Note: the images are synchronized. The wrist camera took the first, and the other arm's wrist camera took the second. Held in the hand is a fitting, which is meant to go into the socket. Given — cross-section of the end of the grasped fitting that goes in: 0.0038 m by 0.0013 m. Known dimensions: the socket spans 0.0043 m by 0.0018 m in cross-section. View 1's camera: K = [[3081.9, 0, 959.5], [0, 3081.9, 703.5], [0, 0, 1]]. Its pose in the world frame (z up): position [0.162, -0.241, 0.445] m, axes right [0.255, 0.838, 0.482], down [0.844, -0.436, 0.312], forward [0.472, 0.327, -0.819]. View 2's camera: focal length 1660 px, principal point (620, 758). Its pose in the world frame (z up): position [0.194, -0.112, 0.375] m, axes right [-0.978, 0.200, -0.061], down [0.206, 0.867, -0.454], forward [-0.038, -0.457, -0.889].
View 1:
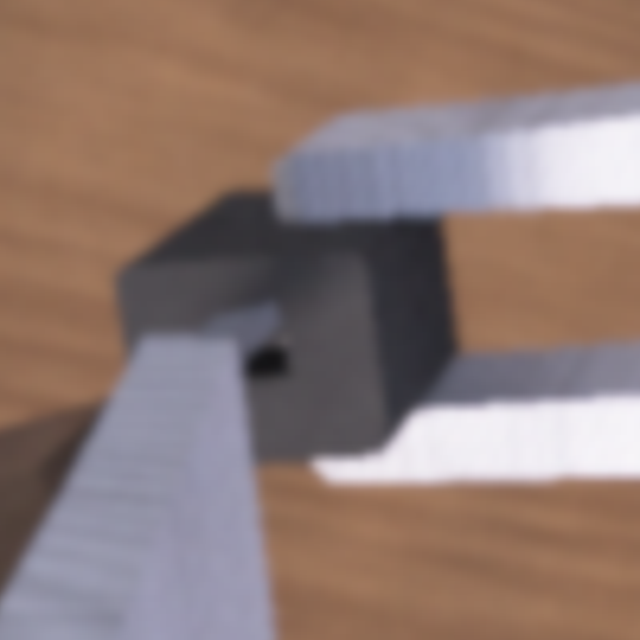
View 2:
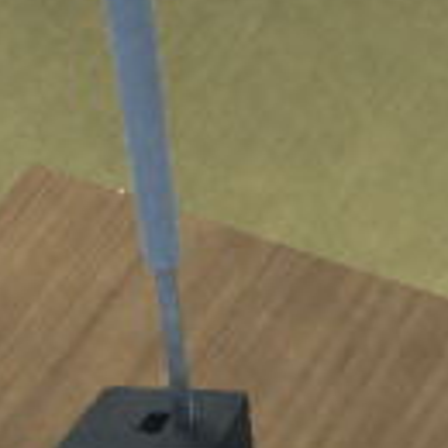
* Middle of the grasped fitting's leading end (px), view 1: (248, 319)
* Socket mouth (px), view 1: (252, 363)
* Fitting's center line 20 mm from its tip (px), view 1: (162, 398)
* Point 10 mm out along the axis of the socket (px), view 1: (212, 402)
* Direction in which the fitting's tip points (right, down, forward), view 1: [0.01, -0.33, 0.94]
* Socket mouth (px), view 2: (153, 422)
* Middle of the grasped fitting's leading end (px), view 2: (184, 422)
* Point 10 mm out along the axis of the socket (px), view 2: (137, 304)
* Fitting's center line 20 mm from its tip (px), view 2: (152, 176)
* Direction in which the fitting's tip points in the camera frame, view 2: [-0.02, 0.83, 0.56]
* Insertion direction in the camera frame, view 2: [-0.02, 0.83, 0.56]
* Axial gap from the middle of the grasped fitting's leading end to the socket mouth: 0 mm
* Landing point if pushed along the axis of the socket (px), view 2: (185, 424)
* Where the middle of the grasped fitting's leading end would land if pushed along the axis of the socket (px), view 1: (249, 319)
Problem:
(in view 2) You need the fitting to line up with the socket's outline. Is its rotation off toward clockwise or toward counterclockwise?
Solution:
It's off toward counterclockwise.
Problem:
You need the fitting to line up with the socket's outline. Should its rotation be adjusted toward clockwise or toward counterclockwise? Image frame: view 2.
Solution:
It should be adjusted toward clockwise.
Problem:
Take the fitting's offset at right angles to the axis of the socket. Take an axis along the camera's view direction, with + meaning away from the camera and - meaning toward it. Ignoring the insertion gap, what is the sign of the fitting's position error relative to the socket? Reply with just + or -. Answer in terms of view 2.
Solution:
-
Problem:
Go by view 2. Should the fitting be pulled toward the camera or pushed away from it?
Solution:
pushed
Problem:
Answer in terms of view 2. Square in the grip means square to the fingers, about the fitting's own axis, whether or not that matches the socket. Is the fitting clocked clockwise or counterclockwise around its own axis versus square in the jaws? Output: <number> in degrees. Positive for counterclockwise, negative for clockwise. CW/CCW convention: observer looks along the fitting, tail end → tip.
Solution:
17
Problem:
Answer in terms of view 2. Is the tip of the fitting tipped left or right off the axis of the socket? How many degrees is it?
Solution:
0°
